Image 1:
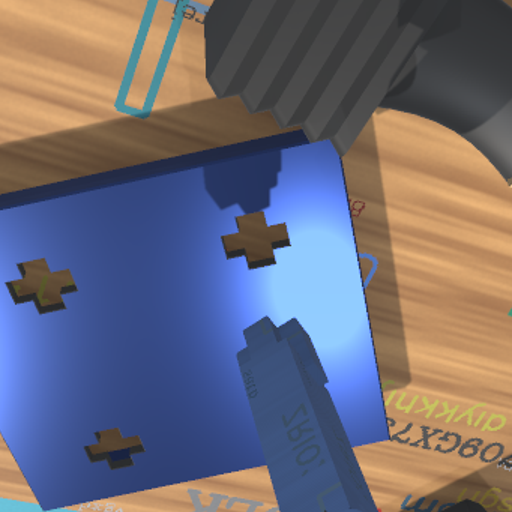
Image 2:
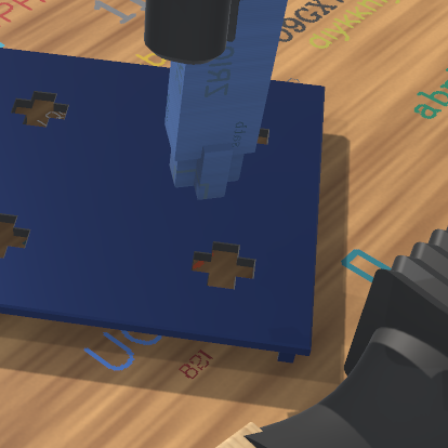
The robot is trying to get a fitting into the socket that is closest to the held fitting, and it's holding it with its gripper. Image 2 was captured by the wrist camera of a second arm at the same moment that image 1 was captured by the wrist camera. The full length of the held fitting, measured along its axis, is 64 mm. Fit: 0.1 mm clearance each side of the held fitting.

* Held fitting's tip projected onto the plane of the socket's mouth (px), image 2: (193,260)
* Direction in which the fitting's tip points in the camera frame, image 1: [-0.22, -0.47, 0.85]
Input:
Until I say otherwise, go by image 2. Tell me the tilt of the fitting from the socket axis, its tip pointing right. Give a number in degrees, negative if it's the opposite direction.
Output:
-1
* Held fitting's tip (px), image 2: (203,174)
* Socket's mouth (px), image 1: (256,241)
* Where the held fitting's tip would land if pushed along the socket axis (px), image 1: (262,266)
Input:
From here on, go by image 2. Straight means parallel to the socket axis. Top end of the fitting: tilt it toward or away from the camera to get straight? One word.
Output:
away
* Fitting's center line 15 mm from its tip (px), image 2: (213,112)
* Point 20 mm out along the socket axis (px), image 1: (264,310)
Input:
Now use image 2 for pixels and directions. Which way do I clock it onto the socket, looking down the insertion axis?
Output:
Clockwise
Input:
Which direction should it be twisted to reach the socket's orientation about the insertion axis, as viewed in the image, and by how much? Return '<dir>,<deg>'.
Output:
clockwise,19
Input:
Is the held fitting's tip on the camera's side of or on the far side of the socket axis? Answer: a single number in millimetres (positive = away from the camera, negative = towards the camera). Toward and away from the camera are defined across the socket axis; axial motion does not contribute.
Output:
0.0
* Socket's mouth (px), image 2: (223,264)
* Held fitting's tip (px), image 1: (272,343)
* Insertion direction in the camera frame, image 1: [-0.09, -0.53, 0.84]
